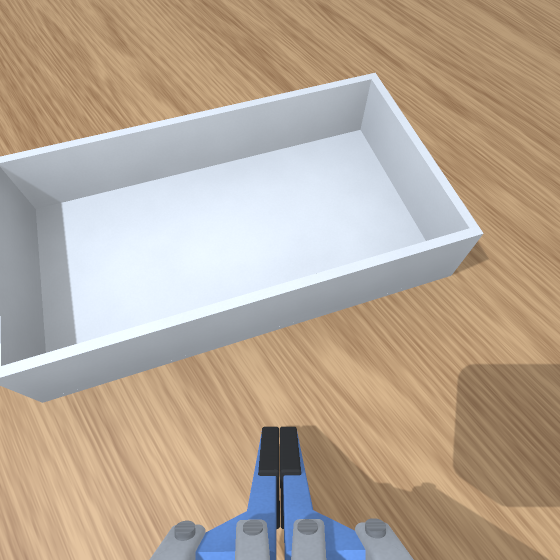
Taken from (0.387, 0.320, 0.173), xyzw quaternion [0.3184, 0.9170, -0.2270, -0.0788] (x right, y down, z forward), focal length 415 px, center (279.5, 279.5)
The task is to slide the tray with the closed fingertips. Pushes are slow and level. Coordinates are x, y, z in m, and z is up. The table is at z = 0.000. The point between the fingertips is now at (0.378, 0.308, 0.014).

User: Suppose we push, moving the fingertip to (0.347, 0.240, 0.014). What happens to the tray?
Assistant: It slides along with almost no turn.

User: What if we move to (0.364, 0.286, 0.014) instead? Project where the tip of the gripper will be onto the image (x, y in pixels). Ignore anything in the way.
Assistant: (272, 379)

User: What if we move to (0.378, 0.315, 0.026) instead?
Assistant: (293, 466)

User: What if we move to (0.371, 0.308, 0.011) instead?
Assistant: (295, 437)
